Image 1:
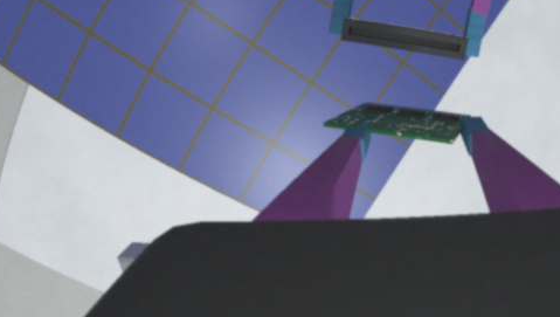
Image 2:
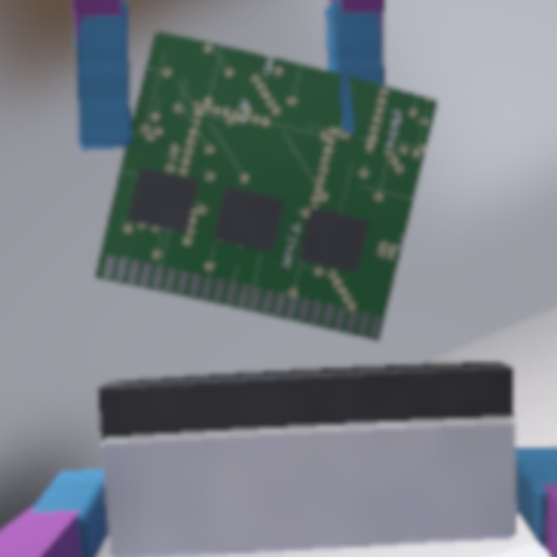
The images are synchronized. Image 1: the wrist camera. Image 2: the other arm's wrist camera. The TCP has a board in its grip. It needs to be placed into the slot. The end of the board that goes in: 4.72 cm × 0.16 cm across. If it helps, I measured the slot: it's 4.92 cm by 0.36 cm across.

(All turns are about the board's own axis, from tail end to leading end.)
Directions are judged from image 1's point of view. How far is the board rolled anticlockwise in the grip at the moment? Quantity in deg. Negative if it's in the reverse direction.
-6
